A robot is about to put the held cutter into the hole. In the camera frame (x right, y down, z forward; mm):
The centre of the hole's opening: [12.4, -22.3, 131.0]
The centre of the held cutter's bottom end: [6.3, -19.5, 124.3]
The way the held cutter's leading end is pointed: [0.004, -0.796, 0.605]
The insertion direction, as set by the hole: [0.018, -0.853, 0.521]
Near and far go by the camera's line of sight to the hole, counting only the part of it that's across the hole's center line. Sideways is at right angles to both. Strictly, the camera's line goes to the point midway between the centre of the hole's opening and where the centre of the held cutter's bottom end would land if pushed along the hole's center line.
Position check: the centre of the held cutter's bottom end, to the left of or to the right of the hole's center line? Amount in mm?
5.6 mm left
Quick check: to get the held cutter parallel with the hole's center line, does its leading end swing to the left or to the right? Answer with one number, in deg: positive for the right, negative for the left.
1
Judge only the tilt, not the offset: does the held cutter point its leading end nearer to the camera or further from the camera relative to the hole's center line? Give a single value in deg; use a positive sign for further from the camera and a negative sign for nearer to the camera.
6
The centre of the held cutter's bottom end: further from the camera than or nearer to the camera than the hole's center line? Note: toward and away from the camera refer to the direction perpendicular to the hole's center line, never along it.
Nearer
